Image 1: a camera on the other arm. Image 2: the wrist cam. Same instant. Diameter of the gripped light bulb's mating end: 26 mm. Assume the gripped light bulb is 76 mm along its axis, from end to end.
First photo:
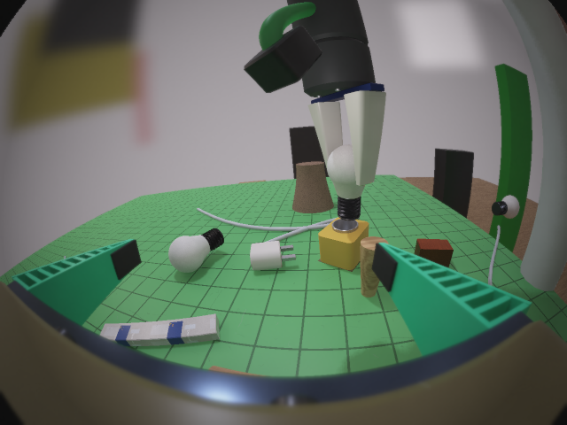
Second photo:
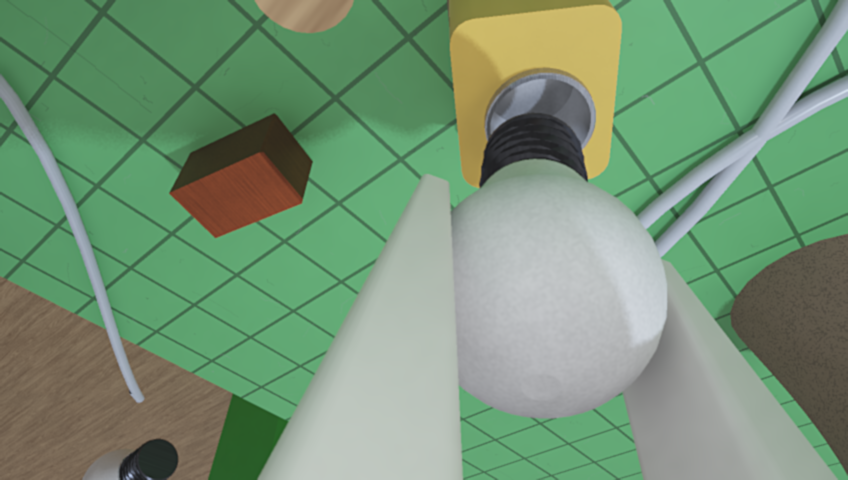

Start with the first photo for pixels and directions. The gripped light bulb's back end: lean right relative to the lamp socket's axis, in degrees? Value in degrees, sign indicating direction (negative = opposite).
3

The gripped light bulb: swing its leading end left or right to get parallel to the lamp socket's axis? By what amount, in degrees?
3° right

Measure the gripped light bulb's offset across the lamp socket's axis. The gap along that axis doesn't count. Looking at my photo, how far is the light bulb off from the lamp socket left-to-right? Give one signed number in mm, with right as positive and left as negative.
+4.4 mm

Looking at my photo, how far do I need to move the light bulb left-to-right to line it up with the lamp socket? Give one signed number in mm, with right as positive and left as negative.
-4.4 mm

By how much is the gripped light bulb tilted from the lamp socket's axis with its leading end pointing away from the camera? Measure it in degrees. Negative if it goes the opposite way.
6

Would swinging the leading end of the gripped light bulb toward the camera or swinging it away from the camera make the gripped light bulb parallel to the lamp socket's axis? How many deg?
6° toward

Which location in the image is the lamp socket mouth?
[345, 223]

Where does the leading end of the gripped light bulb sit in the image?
[348, 214]

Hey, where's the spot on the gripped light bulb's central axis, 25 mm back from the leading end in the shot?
[349, 194]

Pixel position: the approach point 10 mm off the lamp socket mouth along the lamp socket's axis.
[344, 215]

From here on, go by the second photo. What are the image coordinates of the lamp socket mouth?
[540, 125]

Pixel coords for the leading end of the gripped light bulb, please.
[531, 156]

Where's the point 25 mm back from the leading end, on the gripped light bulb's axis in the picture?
[533, 207]

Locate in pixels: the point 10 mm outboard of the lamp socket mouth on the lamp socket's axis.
[545, 144]

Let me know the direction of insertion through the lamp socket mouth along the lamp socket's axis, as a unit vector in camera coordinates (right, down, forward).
[0.03, -0.64, 0.77]

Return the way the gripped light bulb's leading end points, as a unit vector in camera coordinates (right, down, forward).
[0.13, -0.59, 0.80]

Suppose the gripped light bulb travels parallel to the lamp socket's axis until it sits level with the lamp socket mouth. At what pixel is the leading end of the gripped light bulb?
[527, 136]

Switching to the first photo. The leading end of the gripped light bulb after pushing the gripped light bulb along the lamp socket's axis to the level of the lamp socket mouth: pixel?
[349, 223]

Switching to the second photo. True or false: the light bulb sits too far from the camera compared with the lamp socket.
True
